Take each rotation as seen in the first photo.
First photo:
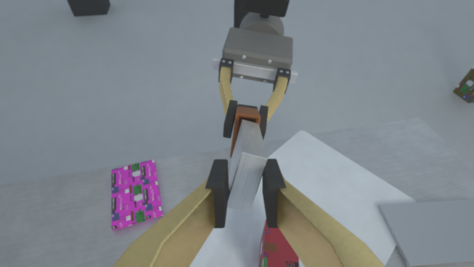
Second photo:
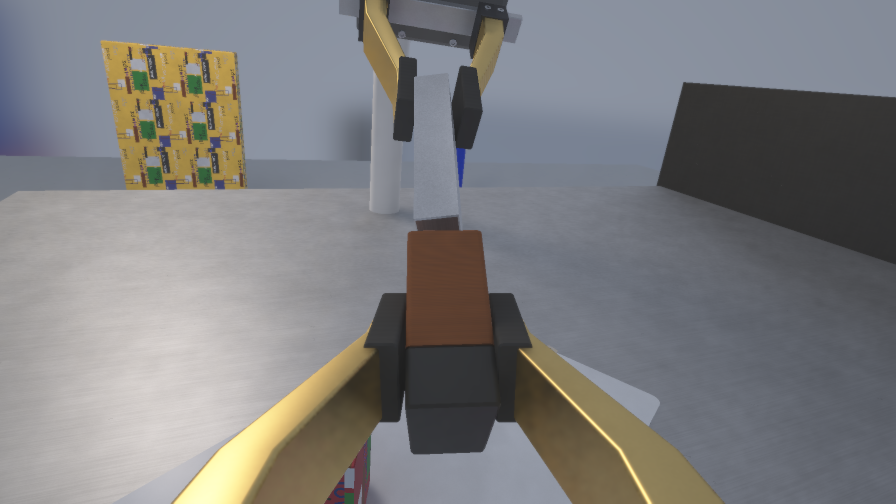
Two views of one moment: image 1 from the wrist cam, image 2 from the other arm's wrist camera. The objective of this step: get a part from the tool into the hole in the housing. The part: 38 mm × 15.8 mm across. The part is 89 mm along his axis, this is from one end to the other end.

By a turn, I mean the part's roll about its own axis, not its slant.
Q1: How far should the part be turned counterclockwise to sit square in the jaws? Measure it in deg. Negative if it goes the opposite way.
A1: +17
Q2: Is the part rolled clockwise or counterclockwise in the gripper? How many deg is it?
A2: Clockwise, 17 degrees
